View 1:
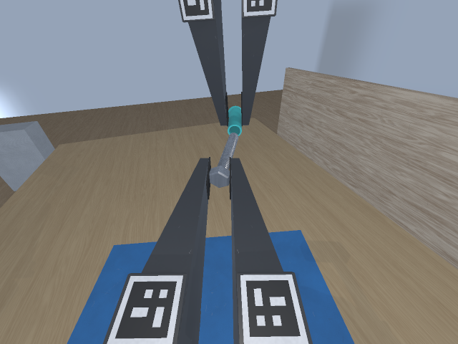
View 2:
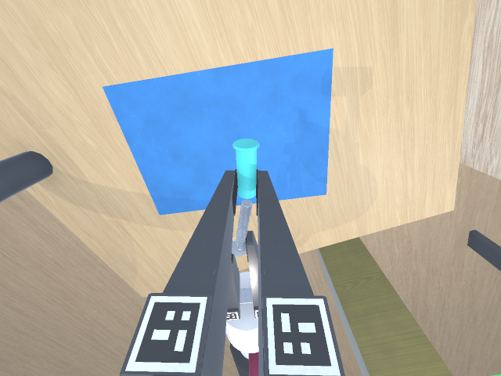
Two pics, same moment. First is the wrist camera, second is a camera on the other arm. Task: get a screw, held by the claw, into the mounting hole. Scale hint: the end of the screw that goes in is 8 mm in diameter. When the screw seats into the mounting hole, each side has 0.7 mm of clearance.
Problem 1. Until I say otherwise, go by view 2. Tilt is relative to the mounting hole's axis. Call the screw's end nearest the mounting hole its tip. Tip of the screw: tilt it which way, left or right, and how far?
9° to the left

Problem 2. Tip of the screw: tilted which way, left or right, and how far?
9° to the right
